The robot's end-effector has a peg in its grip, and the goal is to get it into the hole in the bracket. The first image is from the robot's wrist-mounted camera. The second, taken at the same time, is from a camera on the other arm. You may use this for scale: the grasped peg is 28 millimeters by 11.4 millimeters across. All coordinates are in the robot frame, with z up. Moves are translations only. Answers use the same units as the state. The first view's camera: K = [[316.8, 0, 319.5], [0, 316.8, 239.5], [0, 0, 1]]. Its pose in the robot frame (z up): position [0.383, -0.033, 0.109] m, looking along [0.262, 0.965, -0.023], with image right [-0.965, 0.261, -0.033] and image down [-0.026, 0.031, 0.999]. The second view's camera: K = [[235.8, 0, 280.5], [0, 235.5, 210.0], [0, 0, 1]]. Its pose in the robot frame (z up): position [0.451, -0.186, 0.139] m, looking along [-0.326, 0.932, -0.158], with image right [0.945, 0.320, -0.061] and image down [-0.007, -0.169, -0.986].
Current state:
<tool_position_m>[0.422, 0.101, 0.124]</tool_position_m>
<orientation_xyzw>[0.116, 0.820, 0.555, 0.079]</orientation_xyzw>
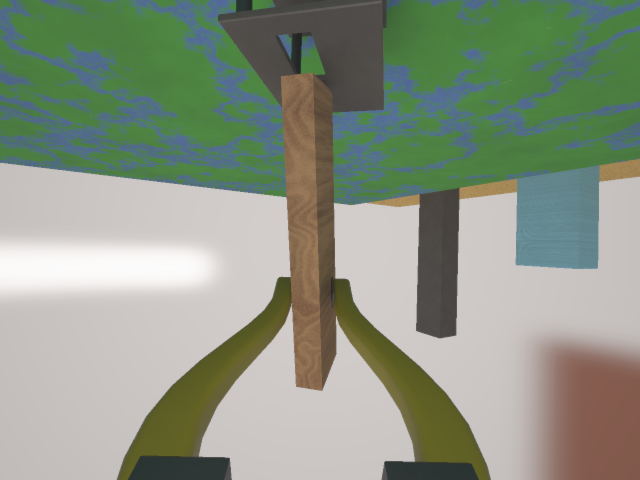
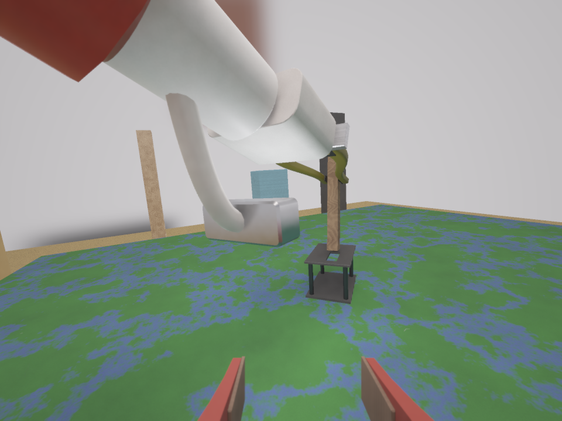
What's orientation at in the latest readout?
[0.116, 0.820, 0.555, 0.079]
